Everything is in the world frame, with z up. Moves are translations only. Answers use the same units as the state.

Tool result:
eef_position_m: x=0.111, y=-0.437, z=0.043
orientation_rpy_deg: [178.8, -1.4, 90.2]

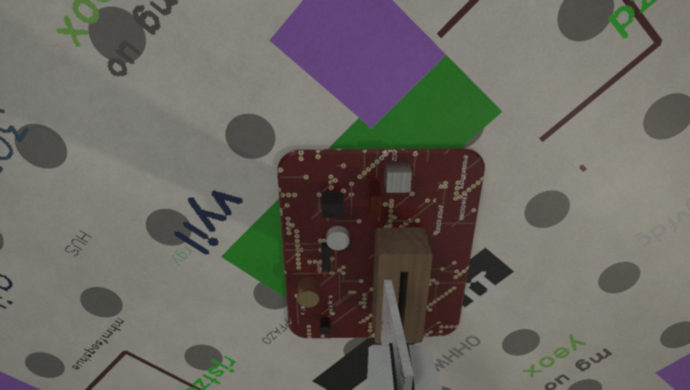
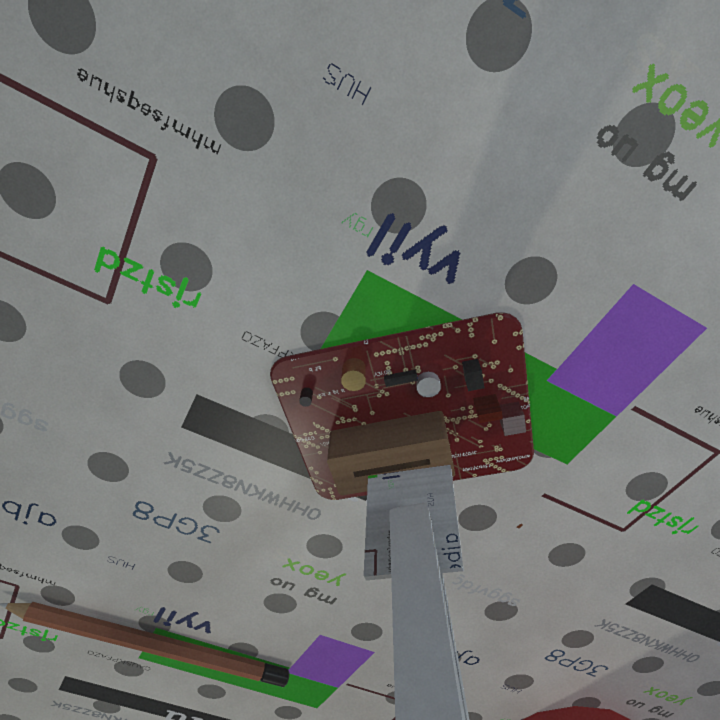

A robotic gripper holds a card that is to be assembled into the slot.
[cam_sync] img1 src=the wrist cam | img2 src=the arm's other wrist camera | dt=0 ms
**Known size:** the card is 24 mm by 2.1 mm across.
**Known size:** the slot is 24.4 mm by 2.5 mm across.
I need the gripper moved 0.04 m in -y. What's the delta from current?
x=0.000, y=-0.040, z=0.000
